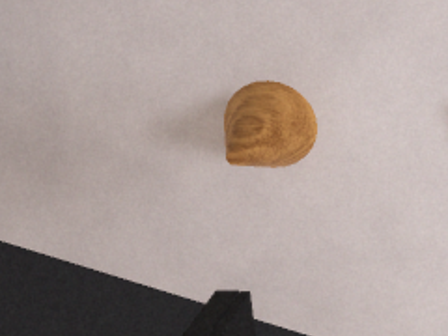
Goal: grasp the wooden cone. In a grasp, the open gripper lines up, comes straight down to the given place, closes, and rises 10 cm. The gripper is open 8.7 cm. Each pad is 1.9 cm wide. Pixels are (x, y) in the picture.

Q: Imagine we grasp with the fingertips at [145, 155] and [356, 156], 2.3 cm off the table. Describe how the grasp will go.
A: It's held firmly, and lifts cleanly.
